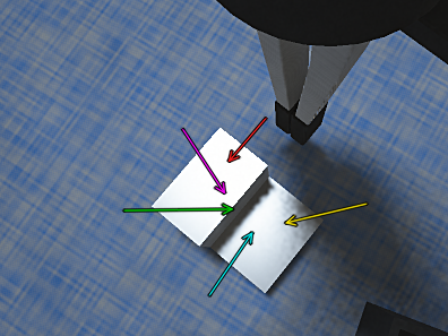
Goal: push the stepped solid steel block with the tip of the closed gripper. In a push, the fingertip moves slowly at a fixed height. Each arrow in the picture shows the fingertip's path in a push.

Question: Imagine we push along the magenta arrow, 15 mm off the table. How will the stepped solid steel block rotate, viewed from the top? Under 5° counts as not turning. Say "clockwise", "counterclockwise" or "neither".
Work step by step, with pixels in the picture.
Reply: The push goes from (182, 129) to (224, 192).
In the picture, it goes mostly down.
The center of mass is at (234, 206).
The push's line passes through the center of mass.
Pushing down, through the center of mass, slides it with almost no turn.
Answer: neither
